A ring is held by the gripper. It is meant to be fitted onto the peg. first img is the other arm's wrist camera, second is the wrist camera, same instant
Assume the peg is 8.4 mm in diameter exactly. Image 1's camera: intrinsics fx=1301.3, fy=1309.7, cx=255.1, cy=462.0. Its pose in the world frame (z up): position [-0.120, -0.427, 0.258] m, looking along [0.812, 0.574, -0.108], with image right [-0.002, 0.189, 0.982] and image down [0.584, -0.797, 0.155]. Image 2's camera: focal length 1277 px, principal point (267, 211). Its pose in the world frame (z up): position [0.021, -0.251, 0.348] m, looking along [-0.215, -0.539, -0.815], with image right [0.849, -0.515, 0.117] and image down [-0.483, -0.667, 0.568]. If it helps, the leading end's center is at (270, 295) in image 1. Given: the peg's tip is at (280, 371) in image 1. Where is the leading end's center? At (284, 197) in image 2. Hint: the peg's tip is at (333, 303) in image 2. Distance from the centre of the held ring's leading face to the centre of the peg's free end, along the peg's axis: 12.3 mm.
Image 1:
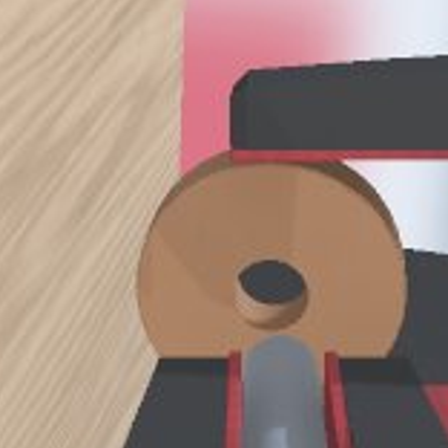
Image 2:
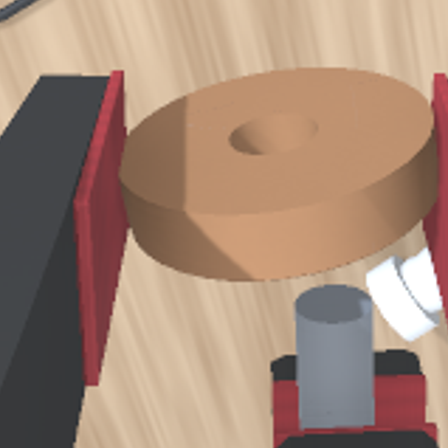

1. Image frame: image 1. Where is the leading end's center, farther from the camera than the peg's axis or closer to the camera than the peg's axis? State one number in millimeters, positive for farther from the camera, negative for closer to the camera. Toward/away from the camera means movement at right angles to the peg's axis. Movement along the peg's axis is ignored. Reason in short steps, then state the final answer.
Image 1: leading end at (270, 295), peg at (280, 371)
Image 2: leading end at (284, 197), peg at (333, 303)
Let g be the gap along the axis, d the offset away from image 1's camera, and s the offset to the right in image 1
s ≈ -0.8 mm
In image 1 it looks 8.9 mm out along the axis: 0.36 g - 0.93 d - 0.01 s = 8.9
In image 2 it looks 11.1 mm out along the axis: 0.87 g - 0.5 s = 11.1
Solving: g = 12.3 mm, d = -4.8 mm
So: -4.8
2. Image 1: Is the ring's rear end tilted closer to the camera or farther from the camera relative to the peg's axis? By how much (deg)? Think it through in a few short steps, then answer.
Leading end at (270, 295)
10 mm back along its center line: (274, 263)
If it were straight, that would be at (269, 271)
The difference has a component of 8.1 px closer to the camera
At about 7.76 px/mm, that's 8.1 / 7.76 = 1.0 mm
Its rear end leans asin(1.0 / 10) = 6° that way, so its leading end points farther from the camera
So: 6° closer
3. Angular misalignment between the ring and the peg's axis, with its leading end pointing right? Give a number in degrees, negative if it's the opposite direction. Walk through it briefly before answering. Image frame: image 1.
Leading end at (270, 295)
10 mm back along its center line: (274, 263)
If it were straight, that would be at (269, 271)
The difference has a component of 5.1 px right
At about 7.96 px/mm, that's 5.1 / 7.96 = 0.6 mm
Its rear end leans asin(0.6 / 10) = 3° that way, so its leading end points left
So: -3
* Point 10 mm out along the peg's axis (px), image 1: (278, 340)
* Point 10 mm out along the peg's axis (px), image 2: (331, 219)
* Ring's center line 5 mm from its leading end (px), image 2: (276, 154)
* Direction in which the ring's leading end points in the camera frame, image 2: [0.15, 0.86, 0.48]
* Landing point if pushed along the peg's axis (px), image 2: (288, 300)
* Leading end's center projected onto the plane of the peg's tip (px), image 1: (271, 330)
